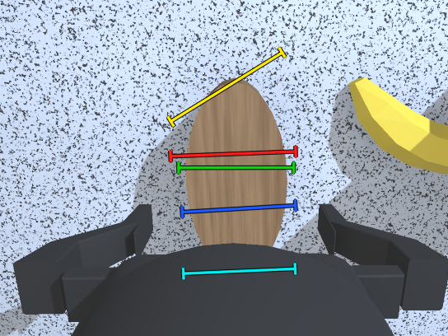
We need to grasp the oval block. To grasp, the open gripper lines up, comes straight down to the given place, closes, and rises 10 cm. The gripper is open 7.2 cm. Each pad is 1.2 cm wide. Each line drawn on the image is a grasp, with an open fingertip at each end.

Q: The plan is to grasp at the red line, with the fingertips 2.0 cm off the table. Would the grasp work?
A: Yes.
